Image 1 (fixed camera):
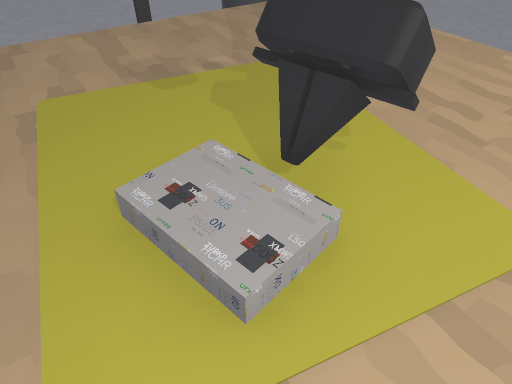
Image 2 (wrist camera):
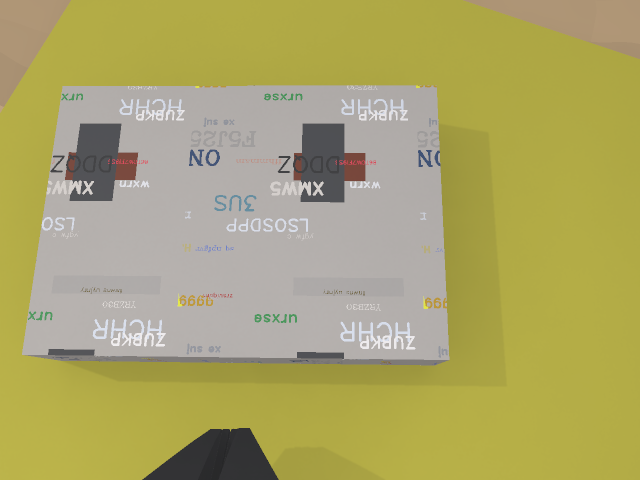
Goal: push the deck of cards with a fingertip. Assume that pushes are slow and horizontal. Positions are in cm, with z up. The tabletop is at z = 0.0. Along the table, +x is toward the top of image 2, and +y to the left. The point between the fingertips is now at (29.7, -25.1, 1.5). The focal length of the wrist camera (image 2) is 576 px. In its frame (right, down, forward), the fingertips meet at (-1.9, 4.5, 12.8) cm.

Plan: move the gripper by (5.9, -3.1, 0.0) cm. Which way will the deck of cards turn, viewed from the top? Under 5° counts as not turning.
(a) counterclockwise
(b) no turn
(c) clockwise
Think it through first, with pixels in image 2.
The push goes from (232, 441) to (366, 191).
In image 2, it goes mostly up.
The center of mass is at (247, 224). Projected to the push's height, it's at (243, 217).
The push's line passes right of the center of mass.
Pushing up, right of the center of mass, turns it counterclockwise.
Answer: a

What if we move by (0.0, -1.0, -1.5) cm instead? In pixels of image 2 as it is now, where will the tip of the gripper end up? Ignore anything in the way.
(282, 437)
